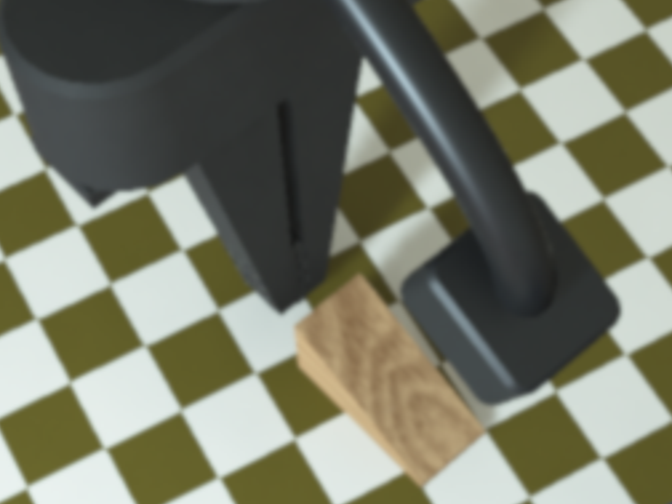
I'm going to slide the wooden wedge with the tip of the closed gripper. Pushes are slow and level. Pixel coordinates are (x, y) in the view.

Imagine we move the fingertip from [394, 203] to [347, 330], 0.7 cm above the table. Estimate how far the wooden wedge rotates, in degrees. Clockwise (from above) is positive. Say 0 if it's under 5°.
-32
